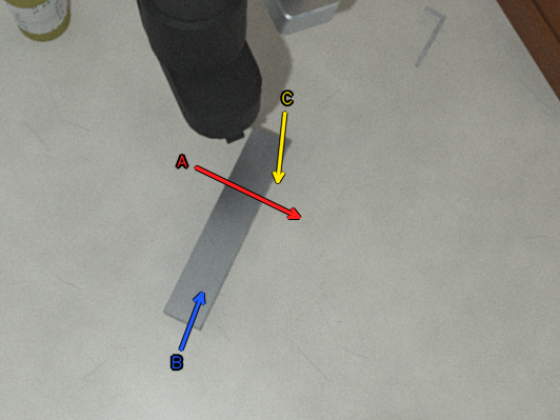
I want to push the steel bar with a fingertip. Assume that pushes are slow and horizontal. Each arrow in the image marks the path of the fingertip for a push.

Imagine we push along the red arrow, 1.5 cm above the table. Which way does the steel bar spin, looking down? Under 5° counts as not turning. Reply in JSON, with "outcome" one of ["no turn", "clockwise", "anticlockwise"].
{"outcome": "clockwise"}
